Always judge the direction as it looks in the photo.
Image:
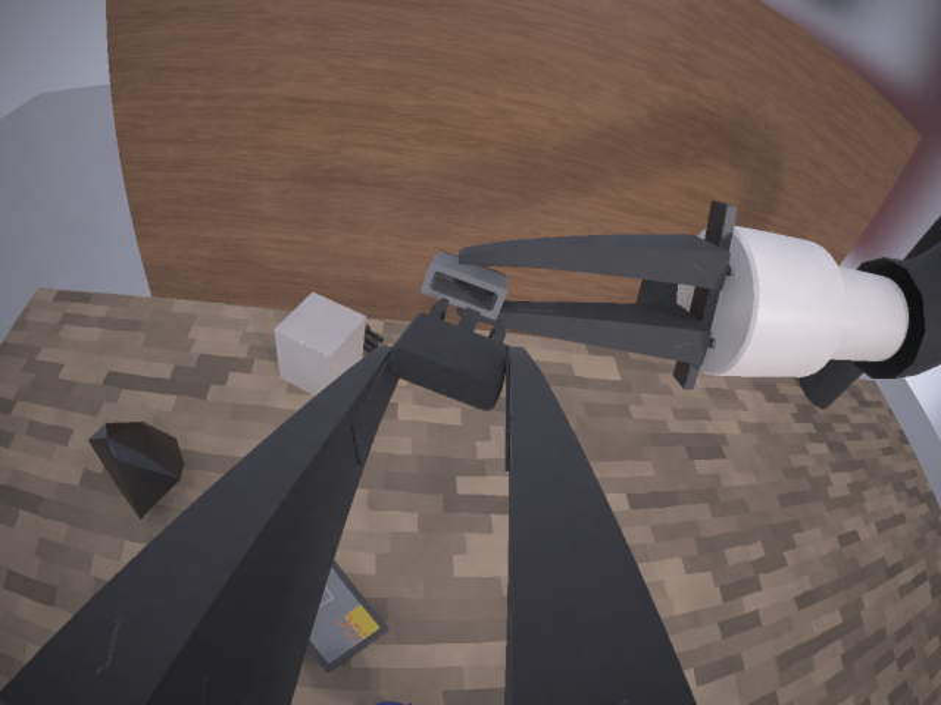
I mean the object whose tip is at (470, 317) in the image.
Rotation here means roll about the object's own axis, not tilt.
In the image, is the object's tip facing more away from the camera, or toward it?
Away
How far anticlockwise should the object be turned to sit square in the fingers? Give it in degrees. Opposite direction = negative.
20
